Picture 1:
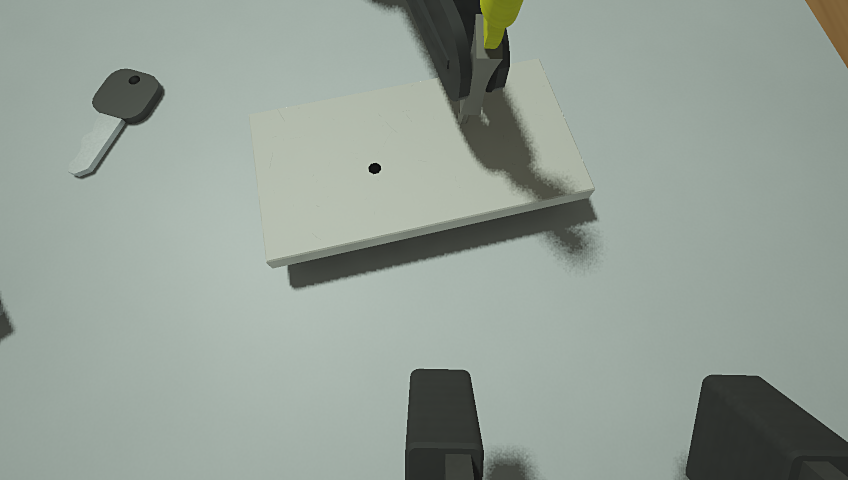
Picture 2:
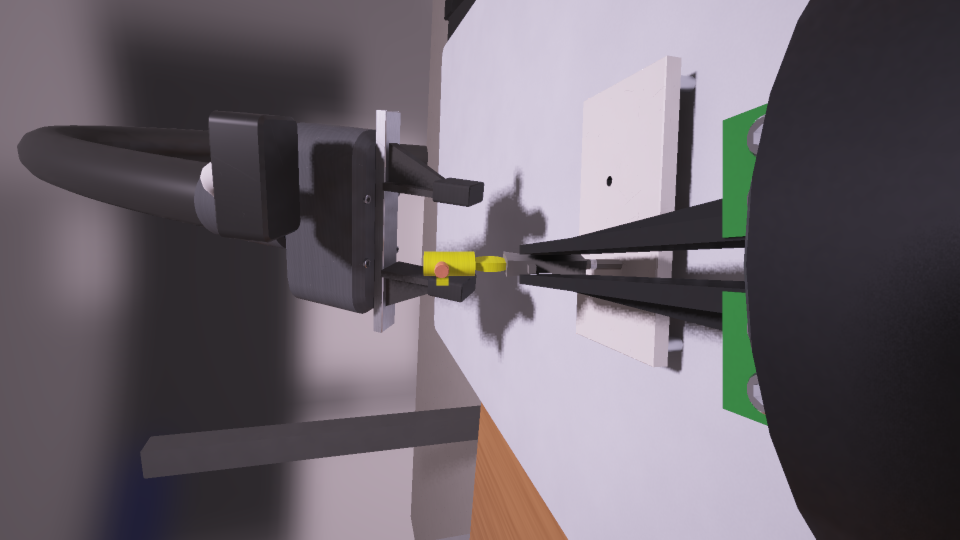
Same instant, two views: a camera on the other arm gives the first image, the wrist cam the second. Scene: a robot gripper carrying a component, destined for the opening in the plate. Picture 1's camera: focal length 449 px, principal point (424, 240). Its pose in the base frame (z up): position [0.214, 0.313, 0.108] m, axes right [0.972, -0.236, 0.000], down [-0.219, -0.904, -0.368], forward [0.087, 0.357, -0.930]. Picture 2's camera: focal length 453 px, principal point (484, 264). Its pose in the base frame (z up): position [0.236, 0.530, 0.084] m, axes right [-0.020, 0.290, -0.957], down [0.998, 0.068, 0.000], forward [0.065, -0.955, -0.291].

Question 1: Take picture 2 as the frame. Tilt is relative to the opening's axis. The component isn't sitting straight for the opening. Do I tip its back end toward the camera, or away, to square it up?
Toward

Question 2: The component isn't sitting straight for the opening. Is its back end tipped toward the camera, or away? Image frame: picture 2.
Away

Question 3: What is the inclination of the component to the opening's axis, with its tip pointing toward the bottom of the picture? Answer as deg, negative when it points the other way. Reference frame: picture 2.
-1

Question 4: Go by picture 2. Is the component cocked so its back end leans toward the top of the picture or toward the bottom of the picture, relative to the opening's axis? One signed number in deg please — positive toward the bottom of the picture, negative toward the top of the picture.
+1

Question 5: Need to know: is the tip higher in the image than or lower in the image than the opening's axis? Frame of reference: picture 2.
lower

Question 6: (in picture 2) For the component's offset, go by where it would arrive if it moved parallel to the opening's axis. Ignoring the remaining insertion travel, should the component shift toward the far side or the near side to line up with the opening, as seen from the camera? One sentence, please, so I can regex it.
It should shift toward the far side.

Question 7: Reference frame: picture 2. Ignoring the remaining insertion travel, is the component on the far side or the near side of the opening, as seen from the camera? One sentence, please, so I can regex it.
It is on the near side.
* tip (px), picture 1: (462, 119)
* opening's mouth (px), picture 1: (374, 168)
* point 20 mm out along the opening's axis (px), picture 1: (366, 127)
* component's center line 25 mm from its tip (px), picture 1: (476, 74)
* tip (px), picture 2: (620, 264)
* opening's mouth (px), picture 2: (609, 181)
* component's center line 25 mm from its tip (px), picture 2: (549, 264)
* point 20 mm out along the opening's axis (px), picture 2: (559, 178)
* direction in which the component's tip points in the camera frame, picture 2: [1.00, 0.00, 0.09]
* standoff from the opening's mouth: 0.8 mm
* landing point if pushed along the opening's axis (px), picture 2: (622, 264)
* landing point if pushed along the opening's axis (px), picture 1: (462, 120)
